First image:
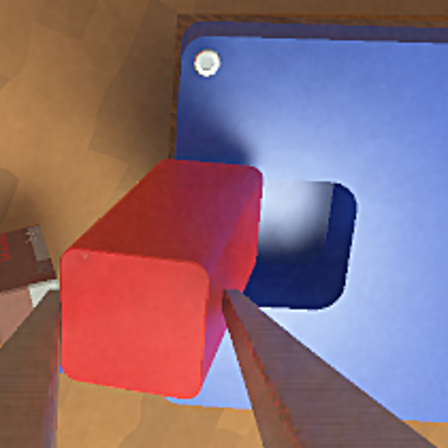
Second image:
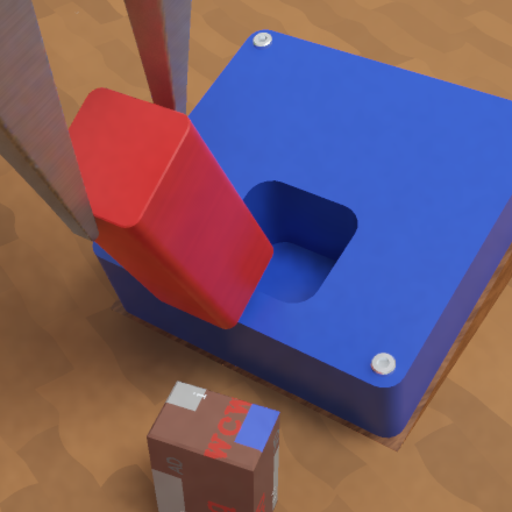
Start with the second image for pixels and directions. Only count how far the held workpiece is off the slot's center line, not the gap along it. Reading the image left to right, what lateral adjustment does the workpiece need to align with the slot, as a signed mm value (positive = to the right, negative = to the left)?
+19.0 mm
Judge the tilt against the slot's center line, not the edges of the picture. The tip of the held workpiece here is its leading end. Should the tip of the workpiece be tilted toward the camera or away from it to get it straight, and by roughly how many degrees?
Toward the camera, 8.9°
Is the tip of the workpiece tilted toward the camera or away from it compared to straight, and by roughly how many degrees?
Away from the camera, 8.9°
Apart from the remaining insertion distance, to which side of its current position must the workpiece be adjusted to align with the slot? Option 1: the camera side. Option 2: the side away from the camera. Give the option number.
2
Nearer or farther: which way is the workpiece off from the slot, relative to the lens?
Nearer
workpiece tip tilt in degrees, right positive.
9.6
